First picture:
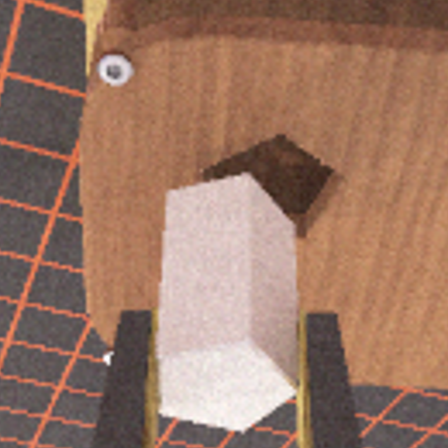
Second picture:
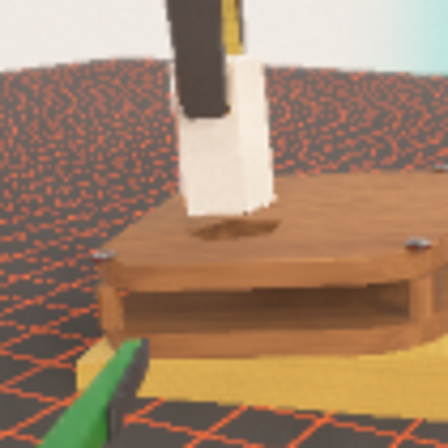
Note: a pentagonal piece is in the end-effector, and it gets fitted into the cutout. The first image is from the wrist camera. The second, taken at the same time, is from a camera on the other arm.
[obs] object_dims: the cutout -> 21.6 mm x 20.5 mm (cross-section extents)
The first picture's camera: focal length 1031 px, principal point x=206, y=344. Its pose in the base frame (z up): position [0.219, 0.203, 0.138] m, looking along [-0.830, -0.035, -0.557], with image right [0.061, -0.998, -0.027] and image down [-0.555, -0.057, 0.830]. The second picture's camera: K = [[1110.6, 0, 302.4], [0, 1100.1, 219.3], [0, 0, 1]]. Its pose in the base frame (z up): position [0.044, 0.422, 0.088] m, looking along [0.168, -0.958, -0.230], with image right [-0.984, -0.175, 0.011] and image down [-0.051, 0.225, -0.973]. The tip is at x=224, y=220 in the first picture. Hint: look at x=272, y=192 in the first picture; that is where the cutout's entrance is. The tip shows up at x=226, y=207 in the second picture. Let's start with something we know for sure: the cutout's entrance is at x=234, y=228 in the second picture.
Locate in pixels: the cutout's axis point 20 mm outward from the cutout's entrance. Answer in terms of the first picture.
x=274, y=287
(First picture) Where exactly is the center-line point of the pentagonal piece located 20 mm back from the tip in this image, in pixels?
x=222, y=320
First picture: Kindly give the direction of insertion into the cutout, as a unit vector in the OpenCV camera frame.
[0.02, -0.77, 0.63]
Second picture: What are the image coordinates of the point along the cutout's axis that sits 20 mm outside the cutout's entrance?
x=226, y=140
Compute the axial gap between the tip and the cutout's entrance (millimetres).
6.4
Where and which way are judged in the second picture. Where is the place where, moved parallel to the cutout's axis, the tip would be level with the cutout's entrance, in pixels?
x=229, y=236
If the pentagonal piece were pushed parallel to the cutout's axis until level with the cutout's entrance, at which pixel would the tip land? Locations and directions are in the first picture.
x=224, y=192
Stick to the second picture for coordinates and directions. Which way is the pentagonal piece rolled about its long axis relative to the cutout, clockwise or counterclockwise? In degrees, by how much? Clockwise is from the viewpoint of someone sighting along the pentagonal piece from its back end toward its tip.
15° clockwise
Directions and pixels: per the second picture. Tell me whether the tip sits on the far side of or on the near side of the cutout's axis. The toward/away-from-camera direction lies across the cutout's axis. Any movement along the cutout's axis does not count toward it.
Near side
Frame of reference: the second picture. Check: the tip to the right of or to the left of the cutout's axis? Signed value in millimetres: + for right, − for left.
-1.4
